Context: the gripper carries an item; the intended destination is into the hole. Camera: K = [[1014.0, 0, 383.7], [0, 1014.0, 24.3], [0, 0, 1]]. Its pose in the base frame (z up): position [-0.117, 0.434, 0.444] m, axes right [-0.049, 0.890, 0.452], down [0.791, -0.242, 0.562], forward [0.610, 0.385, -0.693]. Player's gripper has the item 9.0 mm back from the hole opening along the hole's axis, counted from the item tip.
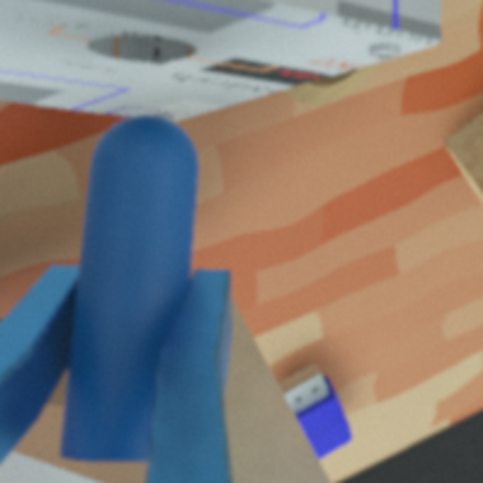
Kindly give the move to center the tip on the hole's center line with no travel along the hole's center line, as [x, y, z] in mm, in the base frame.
[-1.4, -1.4, 0.5]
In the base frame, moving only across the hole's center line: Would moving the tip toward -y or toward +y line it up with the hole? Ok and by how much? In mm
-y, 1.4 mm
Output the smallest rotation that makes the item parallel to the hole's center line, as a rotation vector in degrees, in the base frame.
[-2, 0, 1]
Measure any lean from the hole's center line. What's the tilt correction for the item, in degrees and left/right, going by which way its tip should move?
2° left
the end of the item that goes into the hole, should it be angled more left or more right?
left
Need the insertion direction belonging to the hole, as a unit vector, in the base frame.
[-0.59, 0.33, -0.74]
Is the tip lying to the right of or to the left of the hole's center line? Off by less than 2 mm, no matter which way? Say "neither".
neither
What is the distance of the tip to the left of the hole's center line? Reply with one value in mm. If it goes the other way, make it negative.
-1.4
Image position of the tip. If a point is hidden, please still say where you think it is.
(149, 116)
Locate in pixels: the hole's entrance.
(142, 49)
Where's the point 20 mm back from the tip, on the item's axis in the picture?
(135, 267)
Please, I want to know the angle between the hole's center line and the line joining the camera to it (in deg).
75°
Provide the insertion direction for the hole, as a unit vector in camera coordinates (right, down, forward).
[-0.01, -0.96, 0.28]
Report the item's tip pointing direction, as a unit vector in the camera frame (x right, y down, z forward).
[0.02, -0.96, 0.28]
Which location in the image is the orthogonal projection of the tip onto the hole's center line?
(139, 114)
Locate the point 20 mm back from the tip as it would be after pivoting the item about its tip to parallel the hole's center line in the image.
(141, 267)
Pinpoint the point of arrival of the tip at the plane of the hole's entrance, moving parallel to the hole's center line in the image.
(153, 52)
